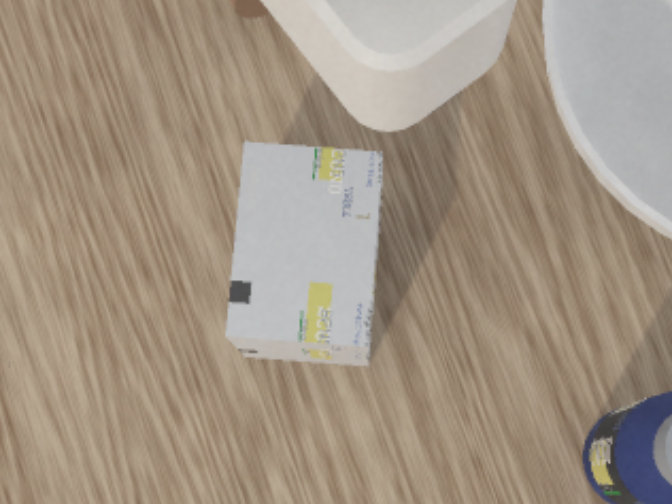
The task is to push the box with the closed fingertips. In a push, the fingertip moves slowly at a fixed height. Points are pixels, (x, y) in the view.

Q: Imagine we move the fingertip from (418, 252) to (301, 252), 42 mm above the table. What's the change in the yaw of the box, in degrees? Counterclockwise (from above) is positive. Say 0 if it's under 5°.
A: 0

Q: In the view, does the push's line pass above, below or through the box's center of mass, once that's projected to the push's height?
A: Through it
